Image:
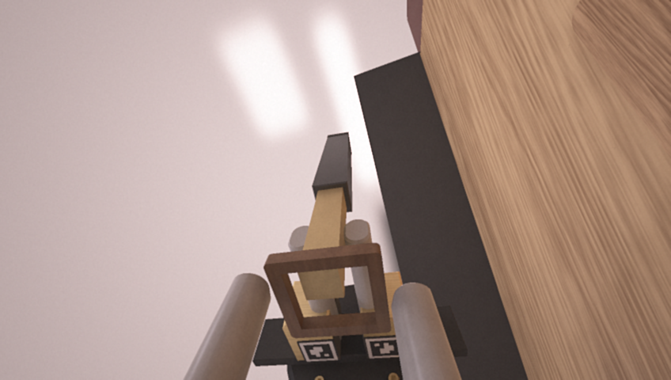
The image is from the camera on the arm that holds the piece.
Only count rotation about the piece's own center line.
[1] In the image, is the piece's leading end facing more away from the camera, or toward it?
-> Away
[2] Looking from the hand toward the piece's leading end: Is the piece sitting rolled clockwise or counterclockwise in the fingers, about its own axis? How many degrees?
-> Counterclockwise, 12.3°
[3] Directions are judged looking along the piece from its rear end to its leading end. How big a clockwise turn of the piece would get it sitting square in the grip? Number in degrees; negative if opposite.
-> 12.3
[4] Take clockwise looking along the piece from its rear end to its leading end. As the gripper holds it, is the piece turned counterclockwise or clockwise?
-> Counterclockwise
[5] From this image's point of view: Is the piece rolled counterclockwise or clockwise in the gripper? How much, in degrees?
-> Counterclockwise, 12.3°
